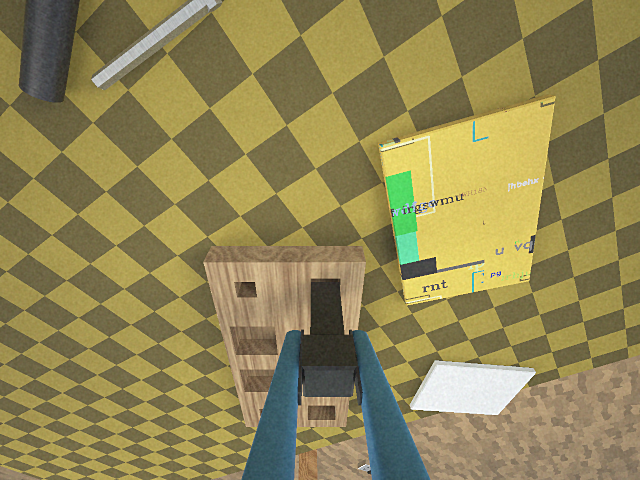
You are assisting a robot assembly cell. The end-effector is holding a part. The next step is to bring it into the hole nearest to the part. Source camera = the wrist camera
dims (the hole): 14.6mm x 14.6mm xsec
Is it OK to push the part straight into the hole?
Yes. It's lined up and straight, so guide it straight in.
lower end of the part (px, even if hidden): (324, 291)
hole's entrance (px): (325, 289)
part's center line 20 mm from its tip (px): (326, 323)
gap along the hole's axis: 1.3 mm
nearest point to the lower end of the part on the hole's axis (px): (325, 291)
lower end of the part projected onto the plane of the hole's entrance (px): (324, 289)
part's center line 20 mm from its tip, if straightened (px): (326, 322)
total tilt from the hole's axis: 1°
